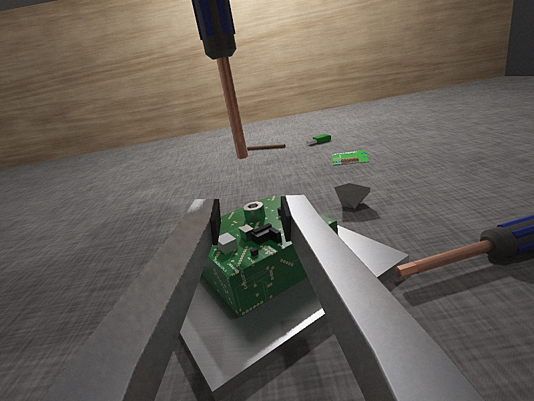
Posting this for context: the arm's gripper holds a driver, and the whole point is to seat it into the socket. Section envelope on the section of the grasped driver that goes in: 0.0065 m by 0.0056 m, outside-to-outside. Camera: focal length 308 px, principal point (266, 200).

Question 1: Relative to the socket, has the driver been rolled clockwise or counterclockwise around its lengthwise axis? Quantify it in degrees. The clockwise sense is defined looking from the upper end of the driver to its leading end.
Unclear from this view: somewhere between 20° clockwise and 24° counterclockwise. A closer look or another angle would help.
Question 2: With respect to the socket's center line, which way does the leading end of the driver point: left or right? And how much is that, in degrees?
0°
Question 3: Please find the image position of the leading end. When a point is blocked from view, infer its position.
(242, 157)
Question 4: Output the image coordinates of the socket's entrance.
(253, 205)
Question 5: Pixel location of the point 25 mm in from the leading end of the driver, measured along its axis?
(234, 115)
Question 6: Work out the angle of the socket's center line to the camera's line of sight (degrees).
67
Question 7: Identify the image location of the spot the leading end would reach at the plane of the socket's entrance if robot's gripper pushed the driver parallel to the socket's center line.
(252, 205)
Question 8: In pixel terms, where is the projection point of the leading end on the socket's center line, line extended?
(243, 157)
